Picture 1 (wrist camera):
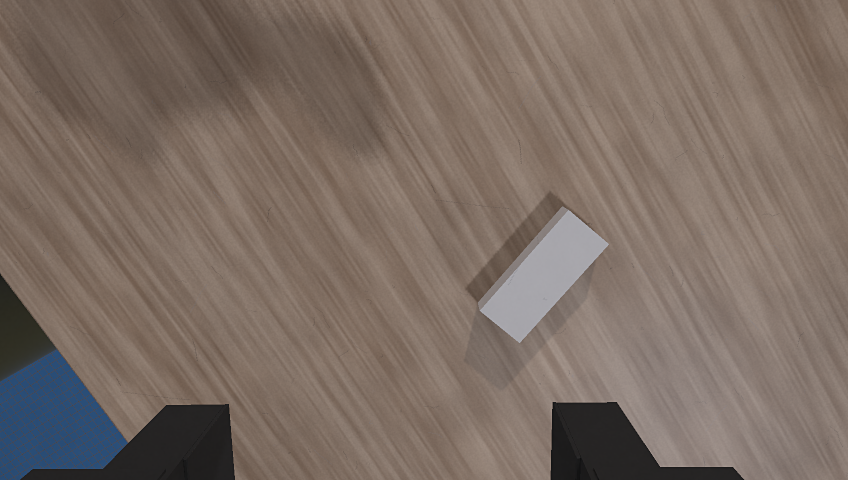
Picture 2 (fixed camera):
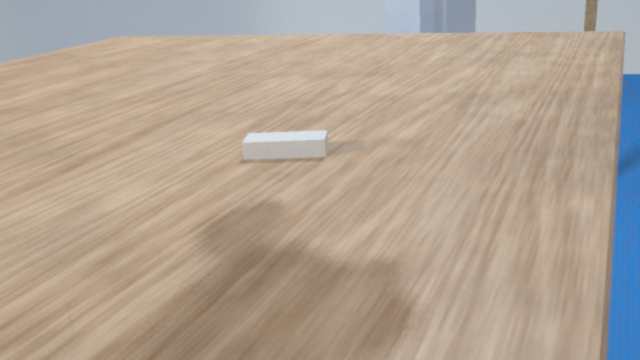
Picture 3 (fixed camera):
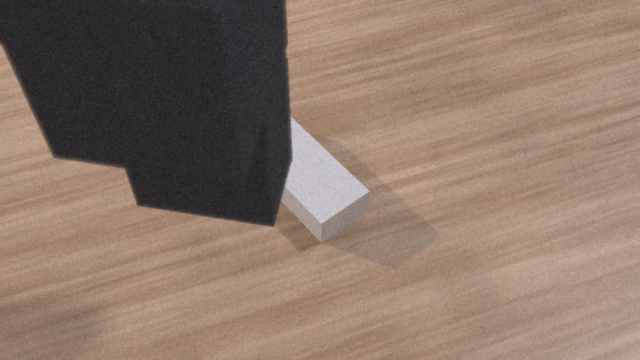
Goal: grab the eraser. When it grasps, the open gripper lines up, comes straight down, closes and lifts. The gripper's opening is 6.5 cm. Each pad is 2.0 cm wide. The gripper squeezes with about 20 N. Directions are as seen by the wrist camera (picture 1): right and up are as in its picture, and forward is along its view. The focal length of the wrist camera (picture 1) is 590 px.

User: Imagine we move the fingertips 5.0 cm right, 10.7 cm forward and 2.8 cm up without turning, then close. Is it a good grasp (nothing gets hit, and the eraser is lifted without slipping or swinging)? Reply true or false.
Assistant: true
